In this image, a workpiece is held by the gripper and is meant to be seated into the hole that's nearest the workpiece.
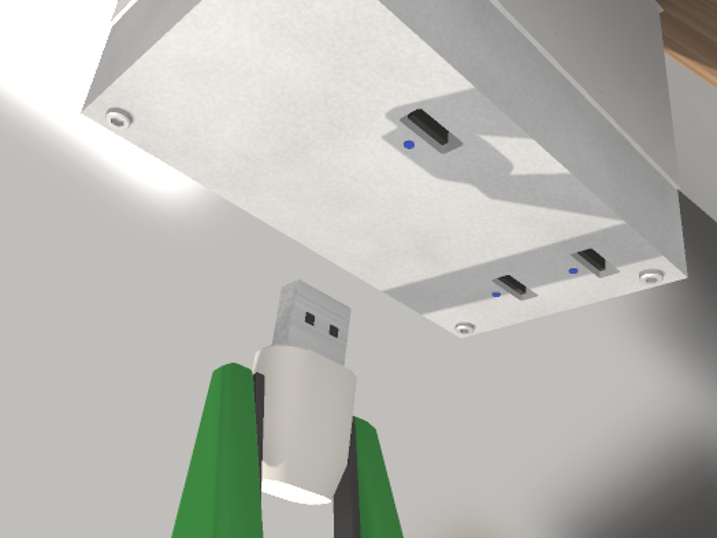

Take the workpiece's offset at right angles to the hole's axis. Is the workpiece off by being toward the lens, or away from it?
Away from the lens, 4 mm.
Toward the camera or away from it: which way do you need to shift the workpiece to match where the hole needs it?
Toward
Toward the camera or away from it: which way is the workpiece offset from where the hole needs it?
Away
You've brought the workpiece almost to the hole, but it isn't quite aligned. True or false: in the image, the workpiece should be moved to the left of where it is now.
False
